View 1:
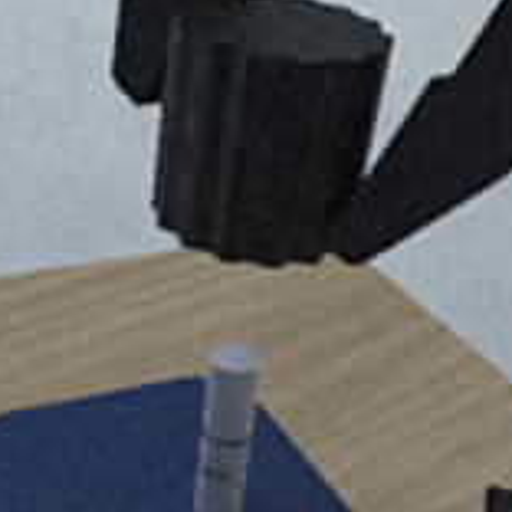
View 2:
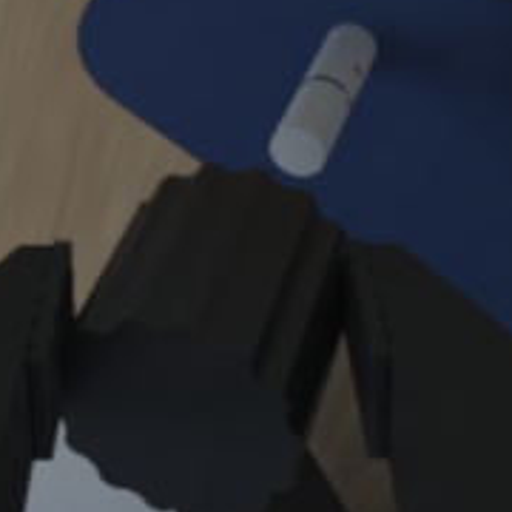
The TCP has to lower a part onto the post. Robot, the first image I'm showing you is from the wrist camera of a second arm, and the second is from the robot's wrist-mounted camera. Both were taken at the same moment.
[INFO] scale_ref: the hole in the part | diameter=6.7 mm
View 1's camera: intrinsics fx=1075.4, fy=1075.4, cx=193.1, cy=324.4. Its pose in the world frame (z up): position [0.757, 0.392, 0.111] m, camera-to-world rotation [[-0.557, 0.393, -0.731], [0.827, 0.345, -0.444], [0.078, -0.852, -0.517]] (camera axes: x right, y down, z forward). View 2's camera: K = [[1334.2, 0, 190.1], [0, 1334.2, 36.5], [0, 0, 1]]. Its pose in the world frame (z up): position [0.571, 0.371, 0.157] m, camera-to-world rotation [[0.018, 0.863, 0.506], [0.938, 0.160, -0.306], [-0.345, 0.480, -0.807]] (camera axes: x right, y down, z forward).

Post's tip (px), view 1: (235, 358)
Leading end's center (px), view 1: (251, 218)
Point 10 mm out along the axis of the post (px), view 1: (243, 288)
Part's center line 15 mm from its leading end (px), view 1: (271, 94)
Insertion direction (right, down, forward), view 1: [-0.08, 0.85, 0.52]
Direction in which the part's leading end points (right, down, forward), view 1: [-0.11, 0.83, 0.54]
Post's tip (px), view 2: (297, 152)
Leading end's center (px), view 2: (243, 258)
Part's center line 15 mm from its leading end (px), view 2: (198, 361)
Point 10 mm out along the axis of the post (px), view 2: (270, 204)
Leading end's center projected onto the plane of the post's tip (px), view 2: (297, 152)
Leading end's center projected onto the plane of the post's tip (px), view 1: (235, 358)
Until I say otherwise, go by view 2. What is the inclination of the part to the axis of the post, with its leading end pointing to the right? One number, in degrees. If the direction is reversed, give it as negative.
-2.4
